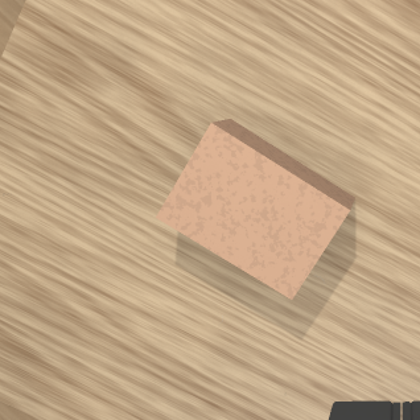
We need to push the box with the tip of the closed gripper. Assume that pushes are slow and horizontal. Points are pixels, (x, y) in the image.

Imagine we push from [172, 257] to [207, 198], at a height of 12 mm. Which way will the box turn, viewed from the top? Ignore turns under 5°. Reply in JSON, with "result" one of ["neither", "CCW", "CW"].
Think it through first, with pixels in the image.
In the image, it goes mostly up.
The center of mass is at [260, 207].
The push's line passes left of the center of mass.
Pushing up, left of the center of mass, turns it clockwise.
Answer: {"result": "CW"}
